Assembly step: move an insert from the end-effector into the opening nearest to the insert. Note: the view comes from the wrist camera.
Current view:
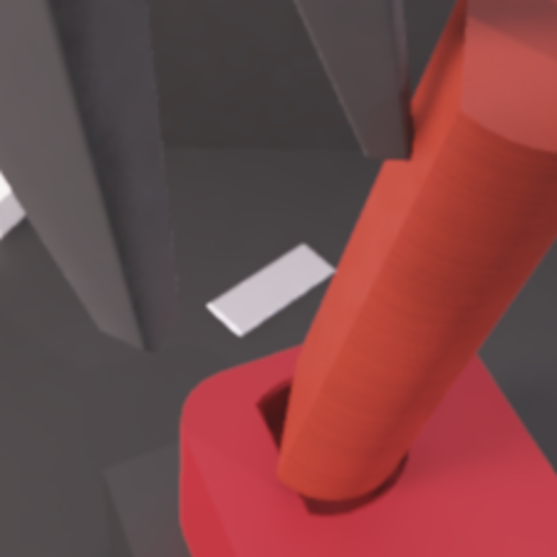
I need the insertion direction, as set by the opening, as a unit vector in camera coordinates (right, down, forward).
[-0.22, 0.72, 0.66]
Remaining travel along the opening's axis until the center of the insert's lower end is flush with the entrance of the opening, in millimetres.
3.8 mm
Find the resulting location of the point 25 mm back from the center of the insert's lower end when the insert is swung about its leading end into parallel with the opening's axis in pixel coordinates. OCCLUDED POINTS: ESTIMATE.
x=345, y=349
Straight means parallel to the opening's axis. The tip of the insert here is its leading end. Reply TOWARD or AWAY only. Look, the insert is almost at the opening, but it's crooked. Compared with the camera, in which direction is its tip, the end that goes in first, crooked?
AWAY
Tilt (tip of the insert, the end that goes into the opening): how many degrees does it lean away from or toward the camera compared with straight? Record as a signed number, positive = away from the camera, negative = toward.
6°
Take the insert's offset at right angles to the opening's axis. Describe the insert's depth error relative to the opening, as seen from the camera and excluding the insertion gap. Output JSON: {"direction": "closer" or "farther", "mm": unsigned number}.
{"direction": "farther", "mm": 1.2}
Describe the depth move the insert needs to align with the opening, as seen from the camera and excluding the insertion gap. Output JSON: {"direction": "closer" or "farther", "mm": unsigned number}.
{"direction": "closer", "mm": 1.2}
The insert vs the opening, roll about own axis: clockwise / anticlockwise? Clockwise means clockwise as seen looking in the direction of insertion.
Clockwise
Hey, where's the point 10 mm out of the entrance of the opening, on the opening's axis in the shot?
x=332, y=411
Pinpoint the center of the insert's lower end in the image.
x=331, y=424
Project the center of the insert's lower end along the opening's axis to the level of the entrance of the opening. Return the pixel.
x=329, y=434
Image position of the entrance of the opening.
x=327, y=439
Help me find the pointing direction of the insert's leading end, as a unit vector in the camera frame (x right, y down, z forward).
[-0.36, 0.61, 0.71]
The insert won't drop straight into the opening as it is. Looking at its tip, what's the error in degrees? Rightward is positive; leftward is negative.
-9°
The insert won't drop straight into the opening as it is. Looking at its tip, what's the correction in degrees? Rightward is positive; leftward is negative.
+9°
